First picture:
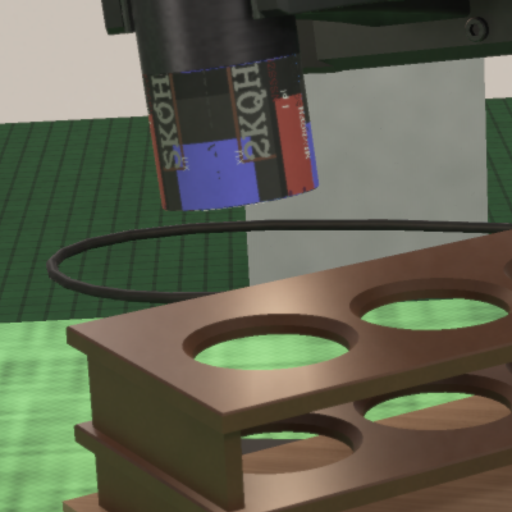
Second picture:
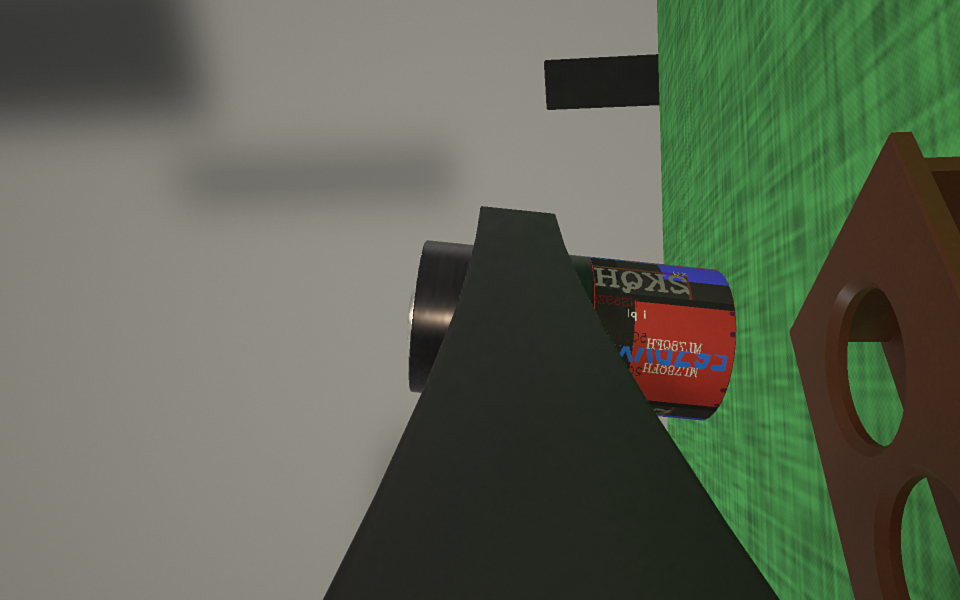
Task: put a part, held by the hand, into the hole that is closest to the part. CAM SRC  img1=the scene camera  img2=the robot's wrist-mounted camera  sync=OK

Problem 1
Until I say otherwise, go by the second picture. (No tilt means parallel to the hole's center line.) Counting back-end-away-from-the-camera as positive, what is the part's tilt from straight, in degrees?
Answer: -8 degrees

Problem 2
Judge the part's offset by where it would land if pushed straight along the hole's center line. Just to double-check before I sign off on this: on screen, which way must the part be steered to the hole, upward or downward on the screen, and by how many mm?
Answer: Downward, 3.6 mm

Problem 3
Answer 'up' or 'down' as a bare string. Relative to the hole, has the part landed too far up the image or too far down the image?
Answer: up

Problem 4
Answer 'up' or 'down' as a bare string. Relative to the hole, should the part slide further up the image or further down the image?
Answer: down

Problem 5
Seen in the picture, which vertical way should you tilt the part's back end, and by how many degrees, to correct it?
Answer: Down, 5°

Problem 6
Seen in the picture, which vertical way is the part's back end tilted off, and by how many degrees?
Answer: Up, 5°
